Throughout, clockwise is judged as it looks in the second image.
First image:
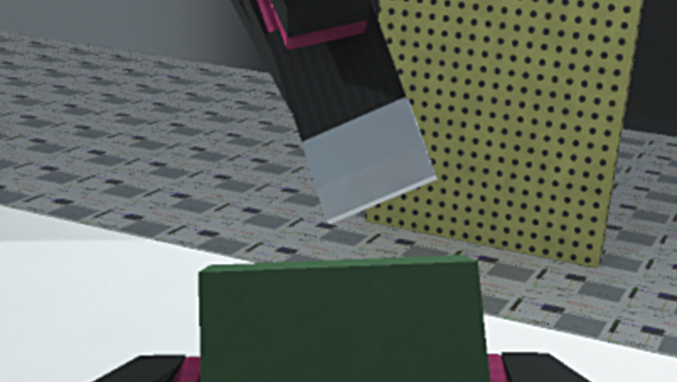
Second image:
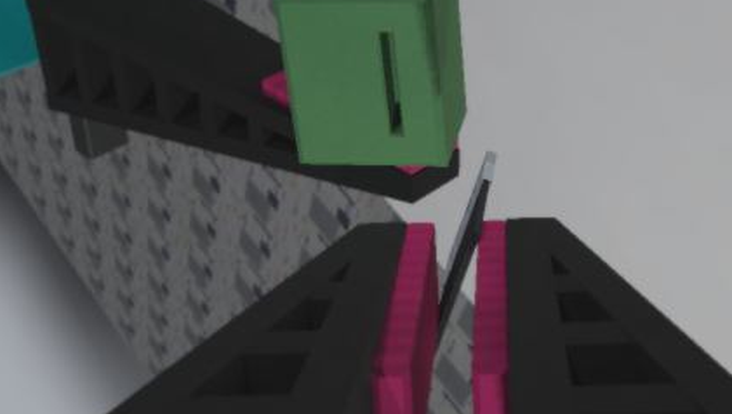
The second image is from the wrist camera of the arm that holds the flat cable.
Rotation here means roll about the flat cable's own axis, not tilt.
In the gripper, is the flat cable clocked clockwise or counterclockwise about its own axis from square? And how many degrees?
clockwise, 21°
